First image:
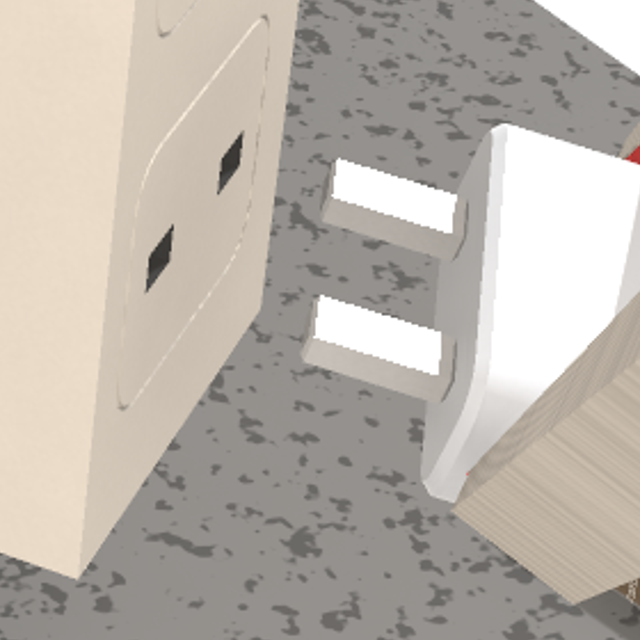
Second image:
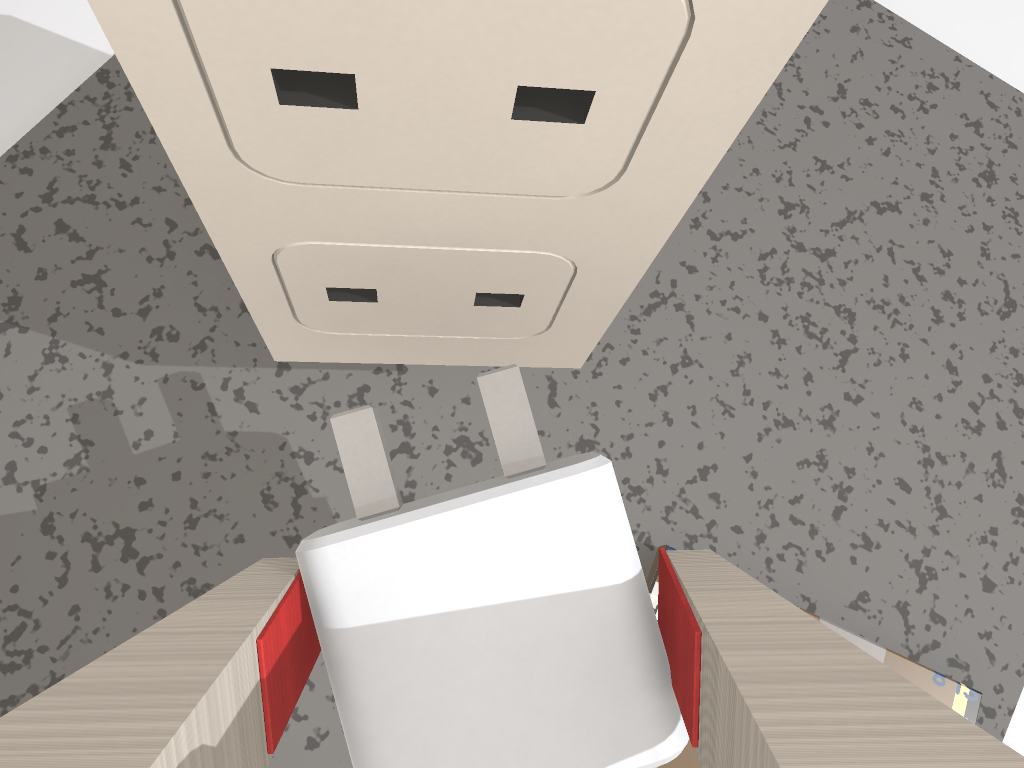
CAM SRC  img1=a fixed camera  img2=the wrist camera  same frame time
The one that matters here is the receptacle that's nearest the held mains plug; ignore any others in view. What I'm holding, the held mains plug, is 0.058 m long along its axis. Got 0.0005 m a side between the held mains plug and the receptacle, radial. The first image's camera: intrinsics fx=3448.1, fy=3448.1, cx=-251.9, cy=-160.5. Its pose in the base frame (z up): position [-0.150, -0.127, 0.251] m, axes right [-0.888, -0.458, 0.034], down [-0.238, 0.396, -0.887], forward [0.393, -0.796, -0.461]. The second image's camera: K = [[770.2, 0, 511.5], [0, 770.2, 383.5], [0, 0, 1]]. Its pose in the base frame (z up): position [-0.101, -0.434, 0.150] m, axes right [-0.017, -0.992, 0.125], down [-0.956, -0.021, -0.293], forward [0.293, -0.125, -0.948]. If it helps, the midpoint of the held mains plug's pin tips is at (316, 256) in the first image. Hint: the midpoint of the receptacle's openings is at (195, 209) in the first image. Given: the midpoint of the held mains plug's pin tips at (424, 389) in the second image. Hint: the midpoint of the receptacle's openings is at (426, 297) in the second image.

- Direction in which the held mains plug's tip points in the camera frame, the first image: [-0.95, -0.30, 0.04]
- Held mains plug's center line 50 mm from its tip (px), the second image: (517, 721)
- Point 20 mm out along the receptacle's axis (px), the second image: (424, 426)
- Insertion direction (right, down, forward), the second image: [-0.02, -0.96, 0.29]
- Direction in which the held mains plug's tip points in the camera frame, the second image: [-0.27, -0.96, 0.04]
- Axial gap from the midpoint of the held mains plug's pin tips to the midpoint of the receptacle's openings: 14.1 mm
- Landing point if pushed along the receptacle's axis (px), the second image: (426, 301)
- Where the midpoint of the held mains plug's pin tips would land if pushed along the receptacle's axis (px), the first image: (194, 219)
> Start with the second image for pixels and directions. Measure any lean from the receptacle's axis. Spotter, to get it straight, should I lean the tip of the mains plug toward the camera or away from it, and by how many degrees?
Away from the camera, 13°
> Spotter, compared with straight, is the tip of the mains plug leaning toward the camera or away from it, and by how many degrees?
Toward the camera, 13°
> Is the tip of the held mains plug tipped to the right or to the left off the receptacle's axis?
Left
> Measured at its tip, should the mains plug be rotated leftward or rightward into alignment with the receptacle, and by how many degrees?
Rightward, 16°
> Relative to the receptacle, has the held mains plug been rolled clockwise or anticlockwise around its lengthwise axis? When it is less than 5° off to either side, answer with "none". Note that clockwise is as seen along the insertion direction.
Anticlockwise
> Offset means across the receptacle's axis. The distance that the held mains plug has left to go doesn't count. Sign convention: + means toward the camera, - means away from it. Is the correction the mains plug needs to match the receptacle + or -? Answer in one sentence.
The correction is +.
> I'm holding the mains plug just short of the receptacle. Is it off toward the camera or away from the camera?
It's off away from the camera.
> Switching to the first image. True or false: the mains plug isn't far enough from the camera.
False
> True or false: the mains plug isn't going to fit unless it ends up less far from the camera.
True
